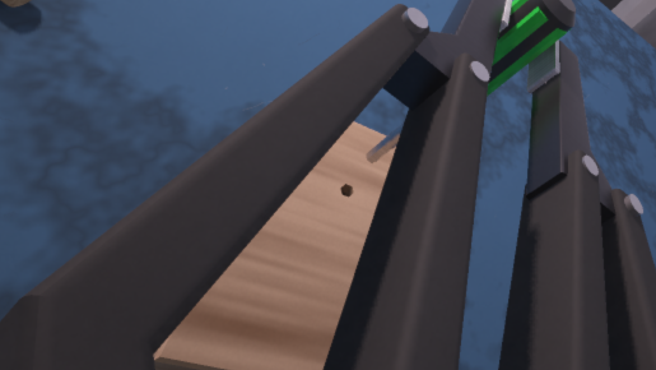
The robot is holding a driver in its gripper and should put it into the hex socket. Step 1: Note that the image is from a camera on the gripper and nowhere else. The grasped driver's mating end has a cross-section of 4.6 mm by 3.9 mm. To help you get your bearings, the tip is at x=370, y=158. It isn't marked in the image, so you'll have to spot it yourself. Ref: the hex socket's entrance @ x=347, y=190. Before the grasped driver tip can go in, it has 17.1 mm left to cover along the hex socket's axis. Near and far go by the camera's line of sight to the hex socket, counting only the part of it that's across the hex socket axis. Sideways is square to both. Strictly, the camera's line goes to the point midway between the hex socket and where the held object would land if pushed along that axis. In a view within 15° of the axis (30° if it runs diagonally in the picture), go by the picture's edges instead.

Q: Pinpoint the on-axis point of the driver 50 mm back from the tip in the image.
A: x=470, y=75

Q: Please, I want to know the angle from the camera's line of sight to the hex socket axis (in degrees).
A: 36 deg

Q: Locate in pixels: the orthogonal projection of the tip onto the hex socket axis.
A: x=370, y=165

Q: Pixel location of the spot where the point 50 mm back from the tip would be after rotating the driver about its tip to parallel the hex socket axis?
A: x=452, y=70

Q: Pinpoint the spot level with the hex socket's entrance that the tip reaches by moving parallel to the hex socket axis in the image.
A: x=347, y=182

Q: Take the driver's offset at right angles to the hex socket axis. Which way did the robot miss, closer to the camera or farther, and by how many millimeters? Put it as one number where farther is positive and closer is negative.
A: +2.4 mm

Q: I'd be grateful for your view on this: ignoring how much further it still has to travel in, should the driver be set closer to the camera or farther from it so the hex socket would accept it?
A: closer

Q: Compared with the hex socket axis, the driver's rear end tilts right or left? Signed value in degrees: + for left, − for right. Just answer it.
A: -5

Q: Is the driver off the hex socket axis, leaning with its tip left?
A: yes

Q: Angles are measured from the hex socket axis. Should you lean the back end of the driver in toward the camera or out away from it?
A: toward

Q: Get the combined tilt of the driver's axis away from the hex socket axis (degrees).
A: 8 deg
